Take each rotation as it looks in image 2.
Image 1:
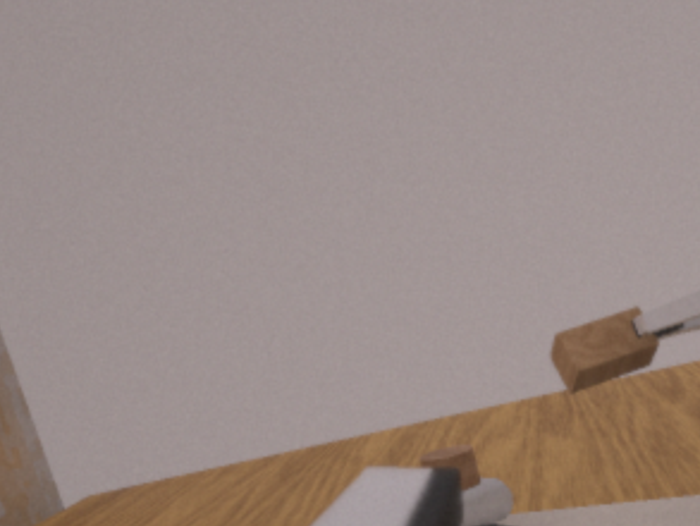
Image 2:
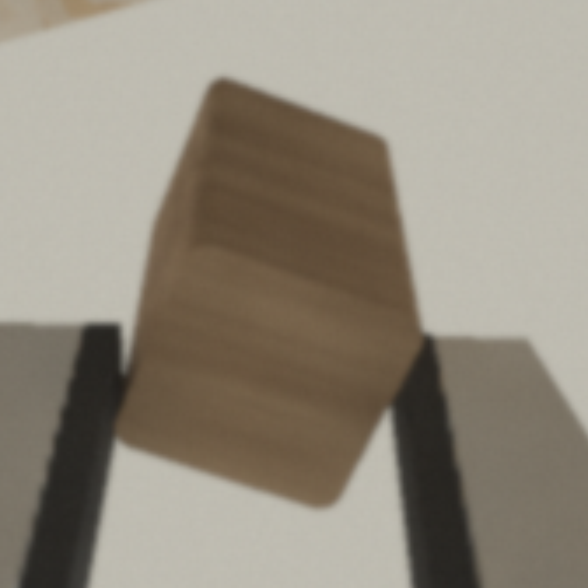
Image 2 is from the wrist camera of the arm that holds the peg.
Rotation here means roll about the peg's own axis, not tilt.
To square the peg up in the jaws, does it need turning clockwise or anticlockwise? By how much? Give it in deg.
Anticlockwise, 20°
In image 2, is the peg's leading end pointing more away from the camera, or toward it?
Away
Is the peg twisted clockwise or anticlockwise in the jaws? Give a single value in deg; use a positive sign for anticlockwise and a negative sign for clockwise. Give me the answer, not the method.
-20
